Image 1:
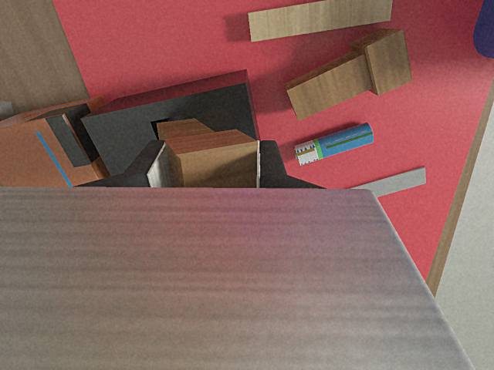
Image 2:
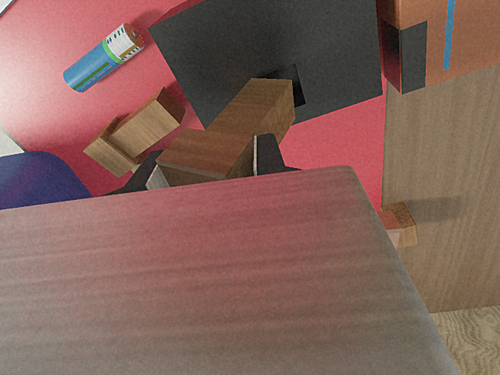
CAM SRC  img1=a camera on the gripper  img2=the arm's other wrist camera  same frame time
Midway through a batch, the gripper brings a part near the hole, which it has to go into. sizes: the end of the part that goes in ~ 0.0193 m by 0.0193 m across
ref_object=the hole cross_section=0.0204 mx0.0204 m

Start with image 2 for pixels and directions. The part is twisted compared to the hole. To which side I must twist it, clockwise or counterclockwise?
Counterclockwise

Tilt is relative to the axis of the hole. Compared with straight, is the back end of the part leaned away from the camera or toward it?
Away from the camera

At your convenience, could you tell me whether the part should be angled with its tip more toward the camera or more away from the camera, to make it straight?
Away

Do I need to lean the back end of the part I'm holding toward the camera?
Yes.

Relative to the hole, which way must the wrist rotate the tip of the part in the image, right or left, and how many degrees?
Left, 27 degrees

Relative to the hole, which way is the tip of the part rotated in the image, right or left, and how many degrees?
Right, 27 degrees

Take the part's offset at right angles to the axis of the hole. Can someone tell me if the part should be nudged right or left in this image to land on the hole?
It should be nudged right.
